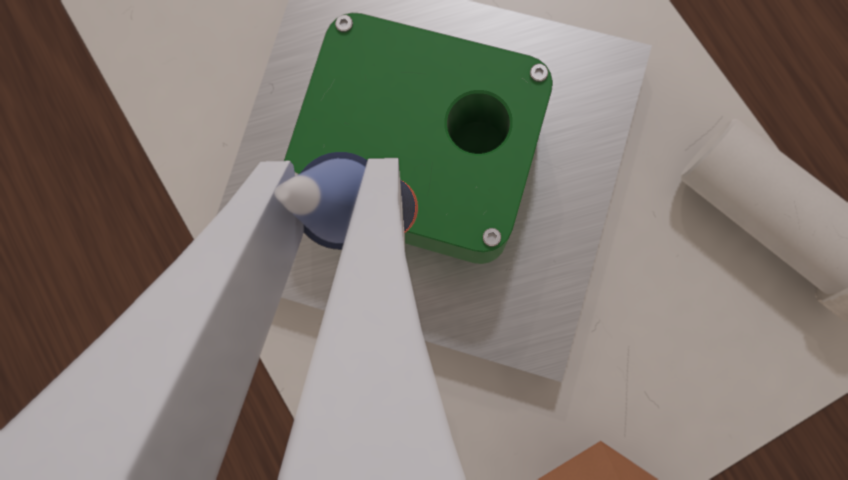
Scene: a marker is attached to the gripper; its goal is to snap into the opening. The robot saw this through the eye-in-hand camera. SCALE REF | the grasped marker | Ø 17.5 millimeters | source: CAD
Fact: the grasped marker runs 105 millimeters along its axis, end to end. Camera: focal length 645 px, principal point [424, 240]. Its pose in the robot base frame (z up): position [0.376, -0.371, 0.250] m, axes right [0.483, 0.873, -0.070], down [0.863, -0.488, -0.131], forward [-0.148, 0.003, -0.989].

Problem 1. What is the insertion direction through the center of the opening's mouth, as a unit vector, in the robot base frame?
[0.00, 0.00, -1.00]
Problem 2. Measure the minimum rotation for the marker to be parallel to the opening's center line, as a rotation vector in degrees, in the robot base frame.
[-4, -8, 0]
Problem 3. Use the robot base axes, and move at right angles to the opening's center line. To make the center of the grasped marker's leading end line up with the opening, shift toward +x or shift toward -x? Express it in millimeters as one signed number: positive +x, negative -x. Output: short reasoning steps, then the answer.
Move to the right ≈ 26.3 mm, along [0.48, 0.88, 0.00]
Move toward the bottom of the picture ≈ -29.8 mm, along [0.88, -0.48, 0.00]
x: 26.3 × 0.48 + -29.8 × 0.88 = -13.6 mm
=> -13.6
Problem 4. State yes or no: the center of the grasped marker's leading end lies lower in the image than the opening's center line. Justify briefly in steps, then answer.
Bottom at [387, 207], opening at [478, 122]
Gap along the axis ≈ 16.3 mm
Pushed straight in, it lands at [394, 217]
Its miss has a component of 93.3 px toward the bottom of the picture
Scale that way ≈ 3.13 px/mm
Offset = 93.3 / 3.13 = 29.8 mm
=> yes
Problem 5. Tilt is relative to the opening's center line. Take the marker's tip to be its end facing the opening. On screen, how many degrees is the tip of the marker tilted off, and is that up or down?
9°, up
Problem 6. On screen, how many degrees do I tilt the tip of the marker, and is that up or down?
9°, down
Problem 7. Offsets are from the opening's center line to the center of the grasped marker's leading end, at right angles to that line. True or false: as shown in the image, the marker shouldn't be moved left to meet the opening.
True
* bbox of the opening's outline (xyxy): [447, 92, 509, 153]
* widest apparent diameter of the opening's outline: 63 px
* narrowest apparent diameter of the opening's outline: 60 px
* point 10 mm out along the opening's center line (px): [478, 112]
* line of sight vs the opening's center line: 18°
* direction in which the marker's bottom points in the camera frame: [0.07, -0.03, 1.00]
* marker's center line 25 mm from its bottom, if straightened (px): [374, 189]
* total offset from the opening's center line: 39.7 mm
